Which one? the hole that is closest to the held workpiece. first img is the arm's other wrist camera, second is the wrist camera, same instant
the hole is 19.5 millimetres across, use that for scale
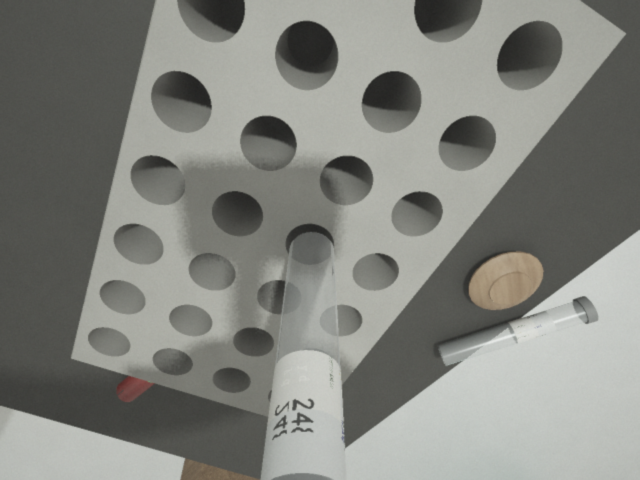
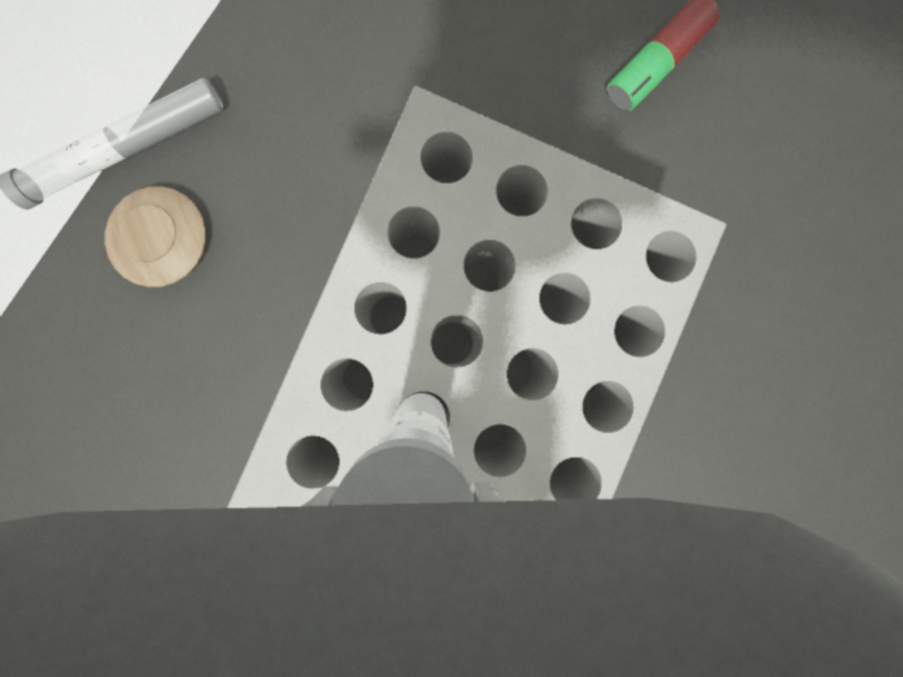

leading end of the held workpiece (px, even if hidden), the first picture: [311, 249]
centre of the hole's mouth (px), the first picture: [309, 244]
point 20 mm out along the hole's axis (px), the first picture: [308, 275]
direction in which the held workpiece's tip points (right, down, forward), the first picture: [0.00, -0.52, 0.85]
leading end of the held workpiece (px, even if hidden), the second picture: [421, 417]
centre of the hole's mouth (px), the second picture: [423, 417]
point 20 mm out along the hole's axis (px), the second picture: [422, 425]
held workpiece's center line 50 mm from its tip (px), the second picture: [417, 439]
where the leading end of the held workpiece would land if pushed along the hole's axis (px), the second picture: [421, 416]
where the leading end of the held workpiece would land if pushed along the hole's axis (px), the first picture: [312, 246]

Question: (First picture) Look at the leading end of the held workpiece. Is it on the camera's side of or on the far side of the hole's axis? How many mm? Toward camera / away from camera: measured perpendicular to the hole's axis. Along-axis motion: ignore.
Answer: far side, 0.5 mm

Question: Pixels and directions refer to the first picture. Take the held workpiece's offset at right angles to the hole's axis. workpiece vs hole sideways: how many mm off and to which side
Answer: 0.9 mm, right

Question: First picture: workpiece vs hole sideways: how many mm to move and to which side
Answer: 0.9 mm, left

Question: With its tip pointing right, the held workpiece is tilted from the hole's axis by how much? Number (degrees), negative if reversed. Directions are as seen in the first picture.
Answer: 0

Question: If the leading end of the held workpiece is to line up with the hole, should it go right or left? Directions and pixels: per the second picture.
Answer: right

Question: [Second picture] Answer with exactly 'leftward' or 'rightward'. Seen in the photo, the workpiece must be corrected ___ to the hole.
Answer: rightward
